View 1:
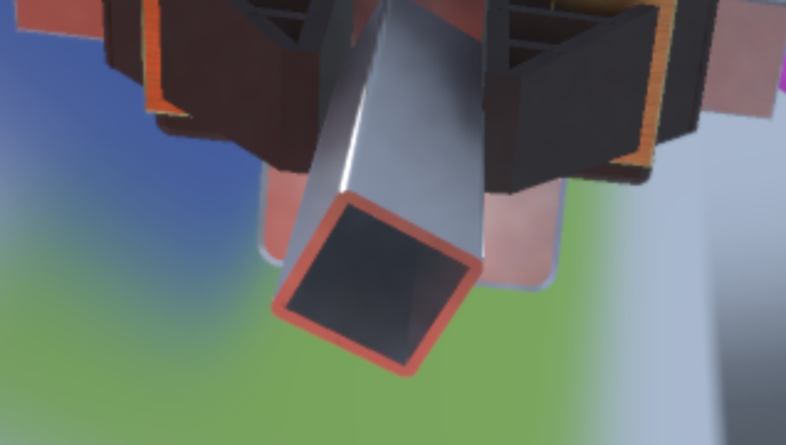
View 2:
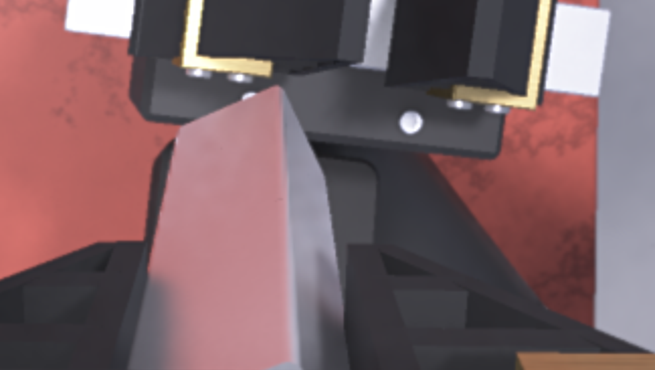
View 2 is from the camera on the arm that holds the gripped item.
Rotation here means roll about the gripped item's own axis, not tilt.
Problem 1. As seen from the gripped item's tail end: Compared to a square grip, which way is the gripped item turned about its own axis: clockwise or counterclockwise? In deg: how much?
25.4° counterclockwise
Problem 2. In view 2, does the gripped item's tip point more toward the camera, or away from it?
away
